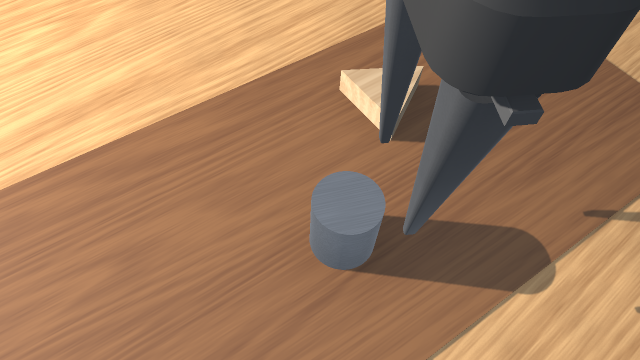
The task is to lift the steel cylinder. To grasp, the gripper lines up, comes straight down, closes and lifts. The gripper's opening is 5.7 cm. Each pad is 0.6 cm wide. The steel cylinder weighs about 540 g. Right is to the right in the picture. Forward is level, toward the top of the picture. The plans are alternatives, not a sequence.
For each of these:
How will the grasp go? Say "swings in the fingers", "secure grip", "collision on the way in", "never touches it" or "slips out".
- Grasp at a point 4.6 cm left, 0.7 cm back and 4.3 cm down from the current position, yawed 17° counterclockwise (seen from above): slips out
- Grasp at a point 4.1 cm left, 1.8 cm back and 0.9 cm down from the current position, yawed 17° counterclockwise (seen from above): never touches it
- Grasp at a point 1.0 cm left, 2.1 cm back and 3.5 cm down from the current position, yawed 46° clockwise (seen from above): slips out
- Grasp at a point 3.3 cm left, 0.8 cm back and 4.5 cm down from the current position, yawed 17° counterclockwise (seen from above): secure grip
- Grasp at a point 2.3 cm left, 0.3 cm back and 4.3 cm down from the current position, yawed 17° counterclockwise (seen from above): secure grip
